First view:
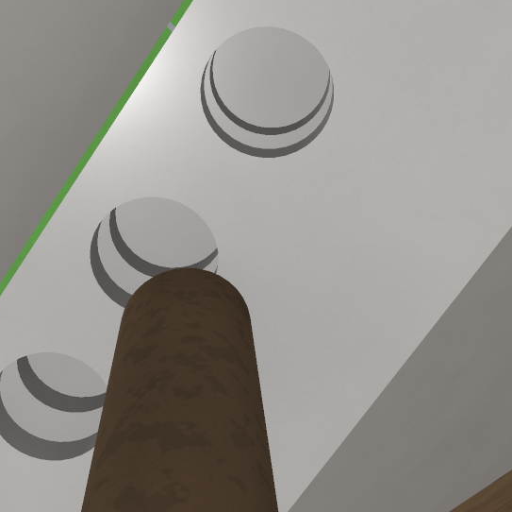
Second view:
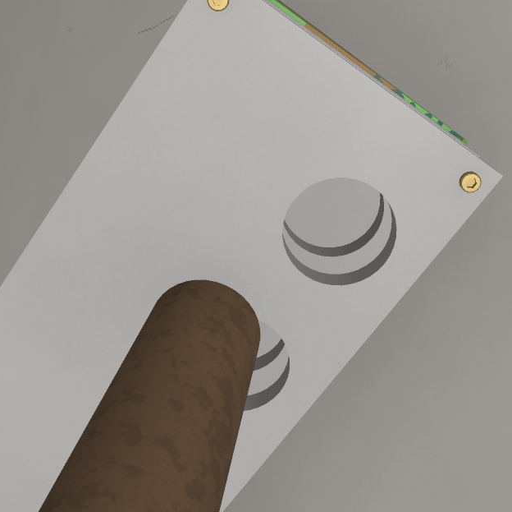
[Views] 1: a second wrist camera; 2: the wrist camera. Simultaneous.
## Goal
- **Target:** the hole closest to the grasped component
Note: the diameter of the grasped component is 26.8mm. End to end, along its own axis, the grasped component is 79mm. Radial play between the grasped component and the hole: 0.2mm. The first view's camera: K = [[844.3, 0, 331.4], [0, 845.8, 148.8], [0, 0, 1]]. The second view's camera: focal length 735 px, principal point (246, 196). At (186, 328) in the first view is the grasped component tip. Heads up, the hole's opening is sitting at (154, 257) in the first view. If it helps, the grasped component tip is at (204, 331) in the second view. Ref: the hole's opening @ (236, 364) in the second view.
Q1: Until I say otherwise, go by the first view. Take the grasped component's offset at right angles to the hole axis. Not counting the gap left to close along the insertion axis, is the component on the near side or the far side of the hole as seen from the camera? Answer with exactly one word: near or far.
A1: far
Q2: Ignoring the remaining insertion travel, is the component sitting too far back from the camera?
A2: Yes.
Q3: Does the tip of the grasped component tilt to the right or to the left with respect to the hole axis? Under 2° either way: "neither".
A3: Left
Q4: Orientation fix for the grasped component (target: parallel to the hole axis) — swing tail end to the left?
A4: Yes
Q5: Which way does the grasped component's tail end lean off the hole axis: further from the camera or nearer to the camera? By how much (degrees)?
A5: 4° nearer
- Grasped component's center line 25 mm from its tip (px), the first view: (184, 387)
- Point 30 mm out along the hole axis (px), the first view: (127, 321)
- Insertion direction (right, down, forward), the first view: [-0.04, -0.26, 0.96]
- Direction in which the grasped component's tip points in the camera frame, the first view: [-0.15, -0.22, 0.96]
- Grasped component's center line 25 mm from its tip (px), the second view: (181, 390)
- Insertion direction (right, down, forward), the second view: [0.03, -0.28, 0.96]
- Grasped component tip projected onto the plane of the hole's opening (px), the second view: (207, 317)
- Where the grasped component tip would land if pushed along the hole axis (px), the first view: (190, 312)
